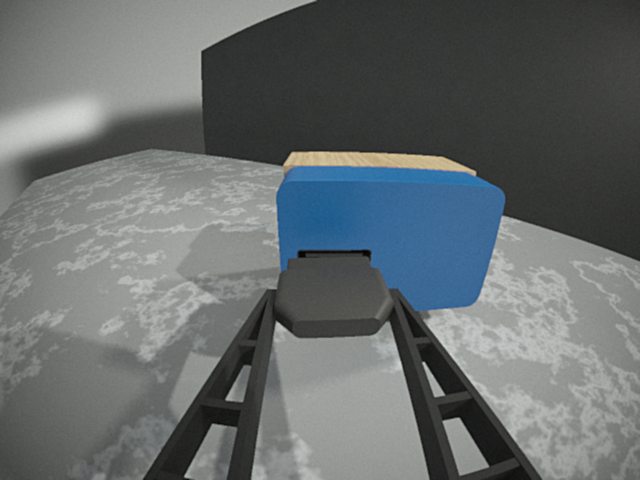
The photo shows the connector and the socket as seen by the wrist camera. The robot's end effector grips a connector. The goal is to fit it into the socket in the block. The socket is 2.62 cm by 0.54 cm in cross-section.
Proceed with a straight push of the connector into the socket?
No. Swing the connector's back end 2.1° to the left, pivoting on its leading end. Move the connector 2.2 mm to the right and 3.8 mm further from the camera. Then slide it straight in.
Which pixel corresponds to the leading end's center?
[328, 263]
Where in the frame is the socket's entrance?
[334, 256]
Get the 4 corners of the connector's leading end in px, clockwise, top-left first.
[287, 257], [368, 256], [367, 269], [288, 270]
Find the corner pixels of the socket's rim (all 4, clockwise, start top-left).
[297, 250], [371, 250], [369, 263], [298, 263]
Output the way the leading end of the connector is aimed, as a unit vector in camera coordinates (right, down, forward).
[-0.04, -0.41, 0.91]
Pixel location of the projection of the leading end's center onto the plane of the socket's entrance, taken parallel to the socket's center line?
[327, 247]
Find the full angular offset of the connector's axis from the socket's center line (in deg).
2.1°
